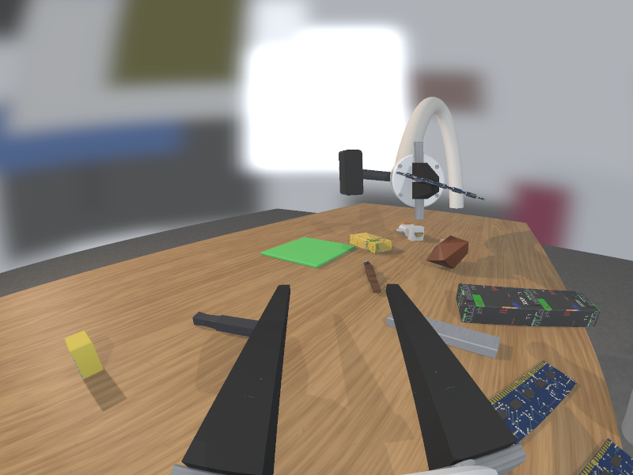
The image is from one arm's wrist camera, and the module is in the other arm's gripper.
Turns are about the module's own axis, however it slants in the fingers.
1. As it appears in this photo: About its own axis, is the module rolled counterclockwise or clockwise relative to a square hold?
Clockwise
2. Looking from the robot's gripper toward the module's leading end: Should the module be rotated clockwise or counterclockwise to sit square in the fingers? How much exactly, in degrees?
Clockwise, 15 deg
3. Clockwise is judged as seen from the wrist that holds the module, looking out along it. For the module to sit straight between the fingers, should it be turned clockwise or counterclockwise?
Clockwise
